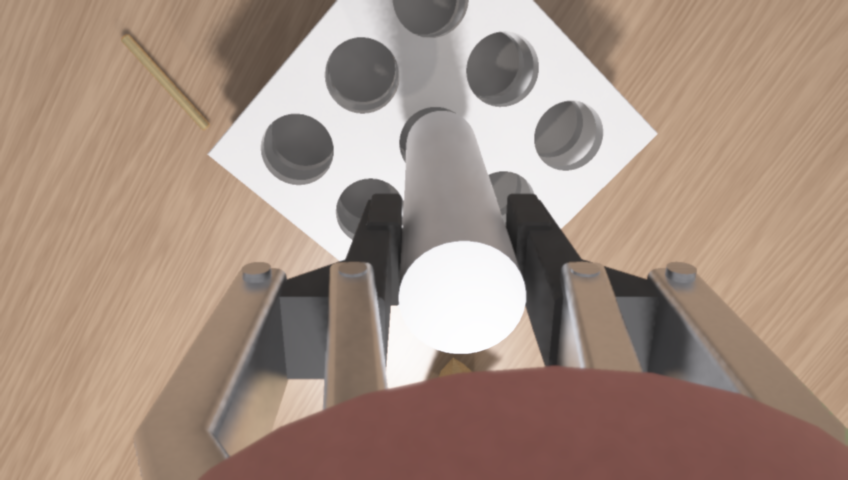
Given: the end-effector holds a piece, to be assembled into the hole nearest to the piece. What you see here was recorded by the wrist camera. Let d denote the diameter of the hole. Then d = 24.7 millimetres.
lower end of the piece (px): (441, 145)
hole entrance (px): (434, 143)
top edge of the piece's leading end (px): (442, 110)
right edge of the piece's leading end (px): (476, 145)
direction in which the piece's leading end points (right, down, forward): [0.00, -0.40, 0.92]
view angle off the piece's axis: 15 degrees
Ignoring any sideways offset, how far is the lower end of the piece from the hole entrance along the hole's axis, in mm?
Hard to tell from nearly end-on: roughly 10 to 34 mm. A look from the side would help.
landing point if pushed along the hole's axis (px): (436, 137)
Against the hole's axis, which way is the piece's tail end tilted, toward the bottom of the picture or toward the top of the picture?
down
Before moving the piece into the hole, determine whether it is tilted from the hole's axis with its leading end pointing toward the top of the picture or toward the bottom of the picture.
up
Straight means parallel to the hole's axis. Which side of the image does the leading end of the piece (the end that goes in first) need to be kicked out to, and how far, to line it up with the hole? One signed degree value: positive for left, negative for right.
4°
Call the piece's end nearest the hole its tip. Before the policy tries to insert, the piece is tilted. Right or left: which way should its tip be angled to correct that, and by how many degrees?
Left, 4 degrees
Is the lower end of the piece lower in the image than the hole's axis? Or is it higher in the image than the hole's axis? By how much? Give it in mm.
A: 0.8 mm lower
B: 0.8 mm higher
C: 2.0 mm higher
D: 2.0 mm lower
C
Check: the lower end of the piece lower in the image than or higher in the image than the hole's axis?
higher
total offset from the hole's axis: 2.1 mm
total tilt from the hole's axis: 6 degrees
